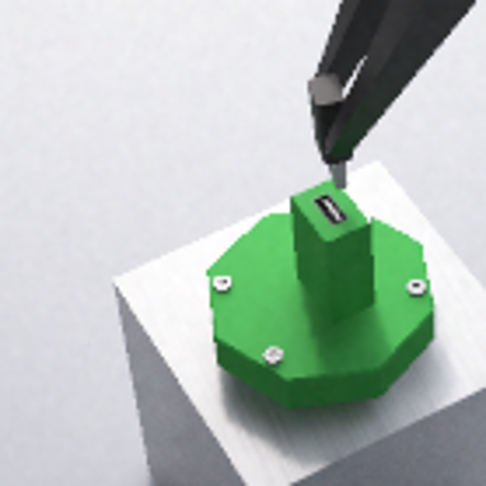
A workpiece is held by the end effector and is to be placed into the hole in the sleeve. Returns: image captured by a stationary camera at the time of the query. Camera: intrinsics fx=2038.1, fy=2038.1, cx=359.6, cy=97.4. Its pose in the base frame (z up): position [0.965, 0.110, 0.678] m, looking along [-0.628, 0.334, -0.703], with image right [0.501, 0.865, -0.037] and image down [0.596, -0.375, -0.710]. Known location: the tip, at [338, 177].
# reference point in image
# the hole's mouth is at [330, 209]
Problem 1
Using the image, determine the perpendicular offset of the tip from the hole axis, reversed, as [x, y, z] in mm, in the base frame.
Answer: [3.3, -5.5, 0.0]

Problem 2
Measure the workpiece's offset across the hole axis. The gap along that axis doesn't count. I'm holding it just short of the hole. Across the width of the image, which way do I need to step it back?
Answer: To the left.

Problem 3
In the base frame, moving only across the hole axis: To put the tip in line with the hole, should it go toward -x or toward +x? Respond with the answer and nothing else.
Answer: +x

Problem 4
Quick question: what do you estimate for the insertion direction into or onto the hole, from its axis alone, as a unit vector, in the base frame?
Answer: [0.00, 0.00, -1.00]

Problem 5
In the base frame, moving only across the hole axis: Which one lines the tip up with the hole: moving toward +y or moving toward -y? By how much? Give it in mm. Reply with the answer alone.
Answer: 5.5 mm -y

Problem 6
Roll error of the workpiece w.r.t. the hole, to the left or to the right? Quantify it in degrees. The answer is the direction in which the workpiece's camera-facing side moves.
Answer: Can't tell exactly from this view: probably between 27° left and 3° right. A closer look or another angle would help.

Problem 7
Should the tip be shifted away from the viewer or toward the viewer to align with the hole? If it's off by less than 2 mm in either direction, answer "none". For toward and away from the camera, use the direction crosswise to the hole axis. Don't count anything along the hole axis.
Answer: Toward

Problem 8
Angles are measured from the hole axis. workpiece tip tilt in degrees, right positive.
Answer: 3

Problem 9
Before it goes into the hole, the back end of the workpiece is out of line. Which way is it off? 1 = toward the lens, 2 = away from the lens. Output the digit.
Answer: 2

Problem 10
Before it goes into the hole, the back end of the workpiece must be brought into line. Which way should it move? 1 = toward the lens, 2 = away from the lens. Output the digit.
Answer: 1

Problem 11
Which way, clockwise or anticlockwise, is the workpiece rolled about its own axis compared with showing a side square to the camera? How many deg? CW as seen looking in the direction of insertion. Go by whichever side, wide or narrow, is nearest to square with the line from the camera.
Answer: Can't tell exactly from this view: probably between 1° anticlockwise and 32° anticlockwise. A closer look or another angle would help.
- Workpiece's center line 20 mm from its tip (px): [331, 131]
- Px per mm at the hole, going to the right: 3.0
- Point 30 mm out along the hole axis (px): [325, 146]
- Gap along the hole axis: 9.2 mm
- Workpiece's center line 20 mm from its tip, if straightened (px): [335, 135]
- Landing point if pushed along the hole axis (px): [339, 196]
